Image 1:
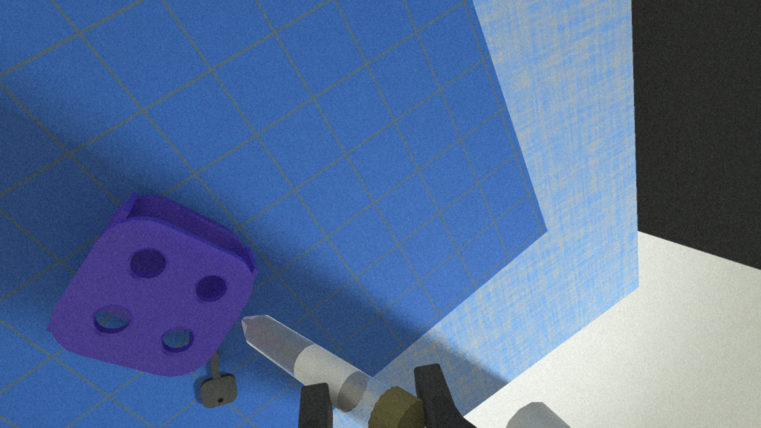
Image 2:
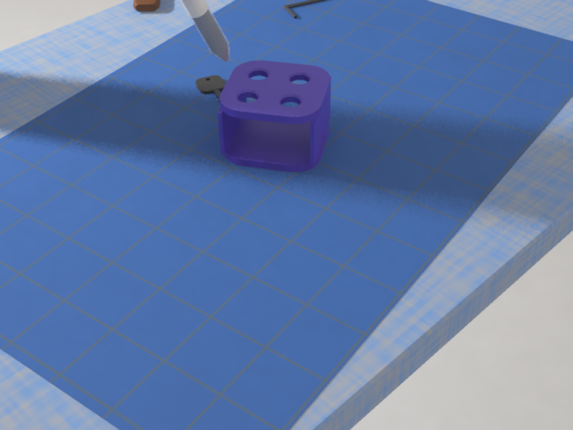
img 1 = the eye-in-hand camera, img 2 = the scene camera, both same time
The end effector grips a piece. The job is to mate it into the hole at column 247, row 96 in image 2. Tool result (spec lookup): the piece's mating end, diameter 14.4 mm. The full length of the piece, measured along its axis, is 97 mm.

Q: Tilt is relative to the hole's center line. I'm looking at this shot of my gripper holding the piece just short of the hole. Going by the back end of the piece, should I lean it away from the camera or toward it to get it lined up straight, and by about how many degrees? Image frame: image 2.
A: Away from the camera, 11°
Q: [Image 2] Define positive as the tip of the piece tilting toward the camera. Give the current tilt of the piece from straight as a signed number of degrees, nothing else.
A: -11
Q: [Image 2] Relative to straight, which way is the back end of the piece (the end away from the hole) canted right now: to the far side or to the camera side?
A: Camera side
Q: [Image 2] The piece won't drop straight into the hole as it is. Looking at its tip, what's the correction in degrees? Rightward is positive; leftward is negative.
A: -21°
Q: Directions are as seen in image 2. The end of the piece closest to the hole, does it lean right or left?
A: It leans right.
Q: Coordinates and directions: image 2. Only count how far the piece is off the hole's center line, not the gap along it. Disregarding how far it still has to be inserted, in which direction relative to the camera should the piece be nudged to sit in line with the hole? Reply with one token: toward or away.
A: away
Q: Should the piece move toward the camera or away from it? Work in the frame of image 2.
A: away
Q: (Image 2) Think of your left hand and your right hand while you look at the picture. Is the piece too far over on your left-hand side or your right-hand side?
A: It's too far over on the left-hand side.
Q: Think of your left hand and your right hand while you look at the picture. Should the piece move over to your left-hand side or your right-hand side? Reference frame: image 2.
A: It should move over to the right-hand side.
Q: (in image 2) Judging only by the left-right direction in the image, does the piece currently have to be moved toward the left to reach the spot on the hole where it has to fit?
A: No
